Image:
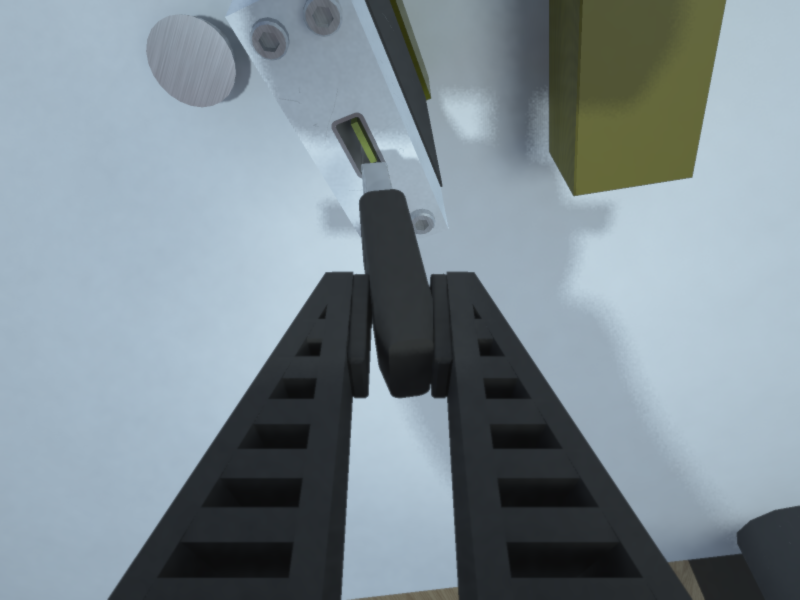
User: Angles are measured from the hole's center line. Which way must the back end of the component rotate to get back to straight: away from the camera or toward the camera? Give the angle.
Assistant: Away from the camera, 2°
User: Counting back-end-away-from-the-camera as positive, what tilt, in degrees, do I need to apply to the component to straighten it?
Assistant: 2 degrees
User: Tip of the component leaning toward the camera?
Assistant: No
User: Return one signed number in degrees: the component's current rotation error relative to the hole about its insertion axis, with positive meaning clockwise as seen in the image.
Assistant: 21
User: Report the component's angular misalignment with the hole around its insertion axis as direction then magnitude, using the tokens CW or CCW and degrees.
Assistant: CW 21
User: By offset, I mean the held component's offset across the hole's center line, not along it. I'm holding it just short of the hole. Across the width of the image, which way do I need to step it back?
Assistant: To the left.
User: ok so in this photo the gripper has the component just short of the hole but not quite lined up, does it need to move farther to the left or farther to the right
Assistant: farther to the left
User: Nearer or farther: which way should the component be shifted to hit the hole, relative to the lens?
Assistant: Nearer
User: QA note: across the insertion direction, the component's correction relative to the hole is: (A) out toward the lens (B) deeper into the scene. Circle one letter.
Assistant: A
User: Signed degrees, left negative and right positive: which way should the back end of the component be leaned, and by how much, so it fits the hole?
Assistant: -5°
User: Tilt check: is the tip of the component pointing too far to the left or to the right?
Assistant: left
